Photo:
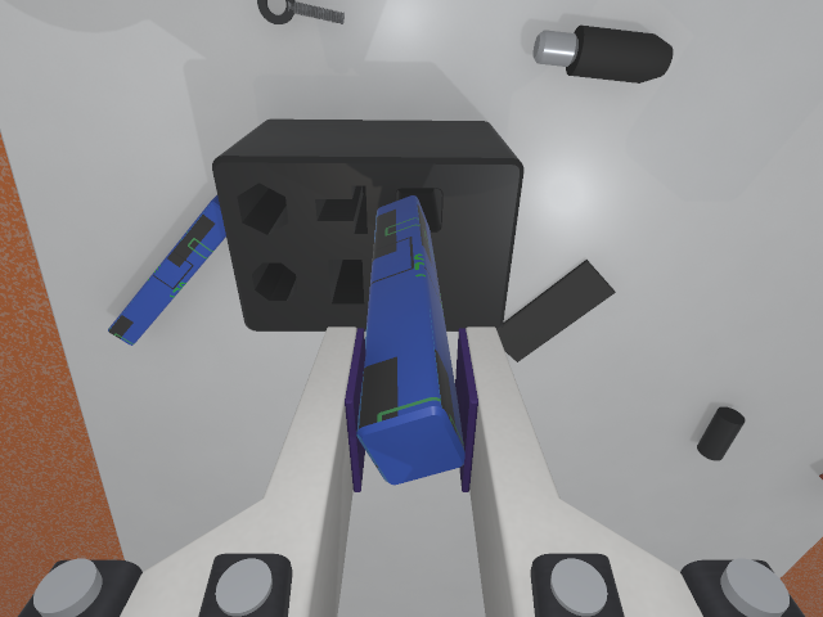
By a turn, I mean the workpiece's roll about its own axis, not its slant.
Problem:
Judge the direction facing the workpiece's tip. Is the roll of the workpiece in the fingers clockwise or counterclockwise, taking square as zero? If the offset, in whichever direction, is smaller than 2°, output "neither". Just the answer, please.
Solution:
clockwise
